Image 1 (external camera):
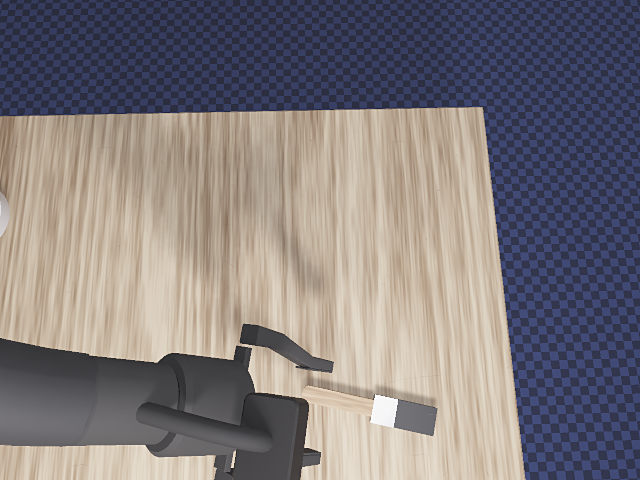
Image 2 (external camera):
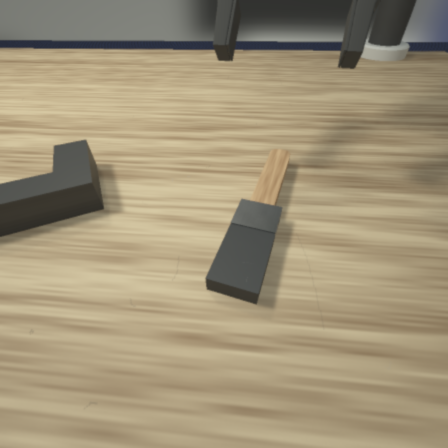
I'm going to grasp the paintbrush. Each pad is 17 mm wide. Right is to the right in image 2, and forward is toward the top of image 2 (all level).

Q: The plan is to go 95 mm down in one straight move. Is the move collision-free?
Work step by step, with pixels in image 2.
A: Path of the gripper's tip: (283, 56) to (267, 176)
Height above the table: 90 mm to -5 mm
After 85 mm, a finger hits the table at (222, 161).
Answer: No
